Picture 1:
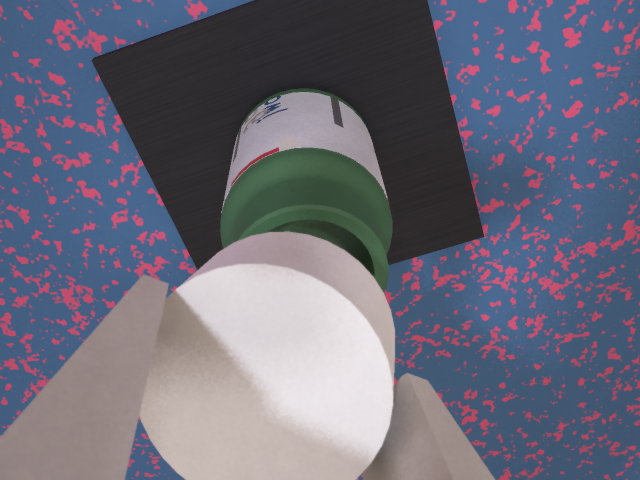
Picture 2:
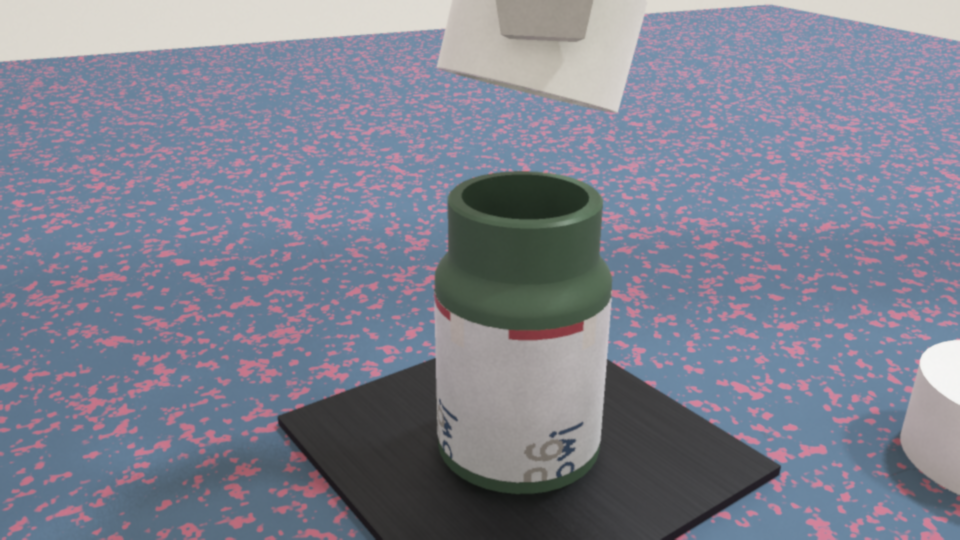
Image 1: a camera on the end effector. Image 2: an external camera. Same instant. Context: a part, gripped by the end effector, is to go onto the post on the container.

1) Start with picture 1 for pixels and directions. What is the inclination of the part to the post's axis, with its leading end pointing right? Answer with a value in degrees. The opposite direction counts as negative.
9
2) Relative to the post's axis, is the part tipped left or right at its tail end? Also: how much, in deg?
left, 9 degrees
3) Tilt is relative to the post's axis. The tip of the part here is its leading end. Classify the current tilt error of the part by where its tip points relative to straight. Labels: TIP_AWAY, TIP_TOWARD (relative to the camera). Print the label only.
TIP_AWAY
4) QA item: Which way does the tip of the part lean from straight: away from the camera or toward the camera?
The tip leans 17° away from the camera.
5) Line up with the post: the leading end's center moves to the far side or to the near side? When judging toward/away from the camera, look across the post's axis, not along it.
far side
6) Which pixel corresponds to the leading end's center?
(286, 337)
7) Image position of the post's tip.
(308, 277)
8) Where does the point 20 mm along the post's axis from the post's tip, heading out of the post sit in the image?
(310, 327)
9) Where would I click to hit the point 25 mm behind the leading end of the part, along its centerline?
(261, 388)
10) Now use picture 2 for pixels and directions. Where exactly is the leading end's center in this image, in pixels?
(526, 91)
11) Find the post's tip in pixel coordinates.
(525, 195)
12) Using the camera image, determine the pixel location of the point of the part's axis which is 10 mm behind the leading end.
(536, 50)
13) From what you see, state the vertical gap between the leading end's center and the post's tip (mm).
25.5 mm
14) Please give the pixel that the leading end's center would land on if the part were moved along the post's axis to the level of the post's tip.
(524, 187)
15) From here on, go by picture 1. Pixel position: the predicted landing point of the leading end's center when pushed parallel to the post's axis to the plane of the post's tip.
(286, 272)
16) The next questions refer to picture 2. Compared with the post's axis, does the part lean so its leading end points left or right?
left
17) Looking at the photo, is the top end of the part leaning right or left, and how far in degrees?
Right, 13°
